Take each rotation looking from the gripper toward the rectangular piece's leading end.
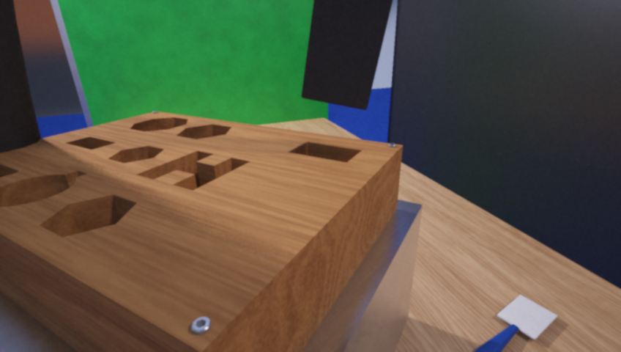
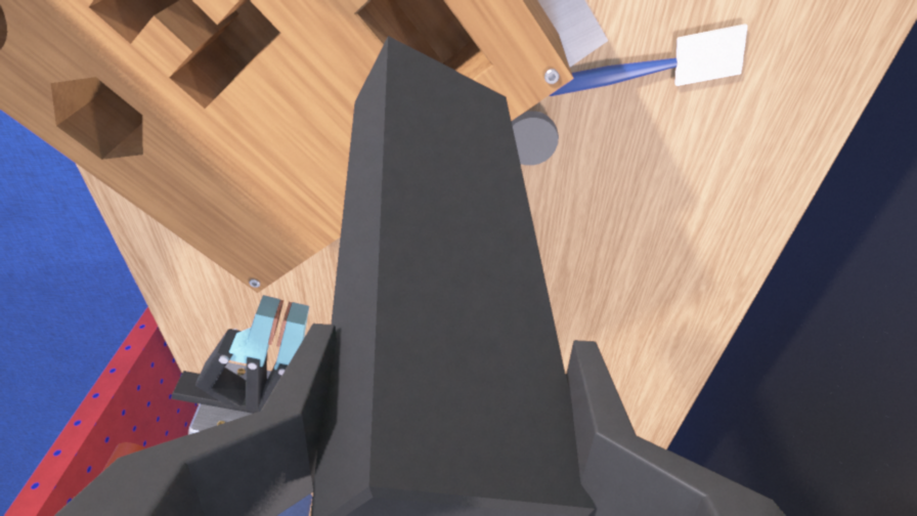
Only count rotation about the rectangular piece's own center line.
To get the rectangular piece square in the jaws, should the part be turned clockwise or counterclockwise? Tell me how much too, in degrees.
counterclockwise, 29 degrees

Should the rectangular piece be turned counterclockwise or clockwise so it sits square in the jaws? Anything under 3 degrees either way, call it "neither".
counterclockwise
